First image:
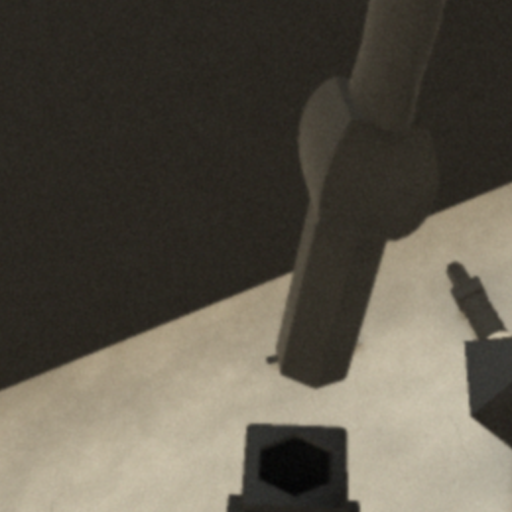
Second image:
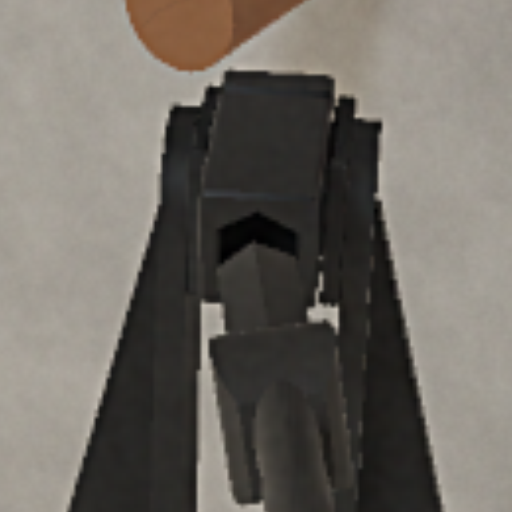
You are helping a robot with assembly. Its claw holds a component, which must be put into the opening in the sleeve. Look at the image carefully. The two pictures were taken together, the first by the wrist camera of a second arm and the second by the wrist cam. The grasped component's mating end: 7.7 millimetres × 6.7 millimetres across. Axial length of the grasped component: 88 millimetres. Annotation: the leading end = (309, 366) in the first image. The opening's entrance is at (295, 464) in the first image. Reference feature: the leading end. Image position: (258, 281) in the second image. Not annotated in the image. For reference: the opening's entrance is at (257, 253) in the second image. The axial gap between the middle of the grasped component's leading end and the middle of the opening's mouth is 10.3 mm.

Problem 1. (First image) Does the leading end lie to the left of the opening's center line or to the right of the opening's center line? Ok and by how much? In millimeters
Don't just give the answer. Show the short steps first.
Leading end at (309, 366), opening at (295, 464)
Gap along the axis ≈ 10.3 mm
Pushed straight in, it lands at (305, 436)
Its miss has a component of 8.1 px to the right
Scale that way ≈ 9.55 px/mm
Offset = 8.1 / 9.55 = 0.8 mm
Final answer: 0.8 mm right

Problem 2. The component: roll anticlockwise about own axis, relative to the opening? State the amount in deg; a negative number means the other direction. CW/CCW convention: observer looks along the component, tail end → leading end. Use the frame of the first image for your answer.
8

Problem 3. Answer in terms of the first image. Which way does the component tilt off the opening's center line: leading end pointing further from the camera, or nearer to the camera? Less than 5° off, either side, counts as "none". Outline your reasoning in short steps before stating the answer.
If it were straight, the component would be seen about 47° from end-on
It's seen about 55° from end-on
Its tail end leans 55 - 47 = 8° further from the camera, so its leading end points nearer to the camera
Final answer: nearer

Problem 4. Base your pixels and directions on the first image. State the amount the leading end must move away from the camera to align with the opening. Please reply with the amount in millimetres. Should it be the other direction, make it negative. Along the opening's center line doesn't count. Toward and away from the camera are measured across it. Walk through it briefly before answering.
The first image: leading end at (309, 366), opening at (295, 464)
The second image: leading end at (258, 281), opening at (257, 253)
Let g be the gap along the axis, d the offset away from the first image's camera, and s the offset to the right in the first image
s ≈ 0.9 mm
In the first image it looks 9.7 mm out along the axis: 0.66 g + 0.75 d = 9.7
In the second image it looks 2.3 mm out along the axis: 0.55 g - 0.83 d - 0.08 s = 2.3
Solving: g = 10.2 mm, d = 3.9 mm
Final answer: -3.9

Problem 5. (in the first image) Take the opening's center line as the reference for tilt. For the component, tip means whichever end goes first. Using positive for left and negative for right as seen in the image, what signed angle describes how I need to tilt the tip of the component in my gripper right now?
-9°

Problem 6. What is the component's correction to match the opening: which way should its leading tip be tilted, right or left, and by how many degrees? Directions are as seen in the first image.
Right, 9 degrees
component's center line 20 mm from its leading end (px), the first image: (358, 182)
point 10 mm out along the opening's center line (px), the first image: (299, 395)
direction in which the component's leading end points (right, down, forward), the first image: [-0.18, 0.76, 0.63]
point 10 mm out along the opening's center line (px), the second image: (247, 316)
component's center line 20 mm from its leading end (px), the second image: (279, 398)
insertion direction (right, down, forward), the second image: [0.07, -0.64, 0.77]
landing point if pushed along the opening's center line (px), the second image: (268, 216)

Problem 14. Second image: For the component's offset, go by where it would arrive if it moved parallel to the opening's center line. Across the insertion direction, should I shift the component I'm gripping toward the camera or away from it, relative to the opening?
I should shift it away from the camera.
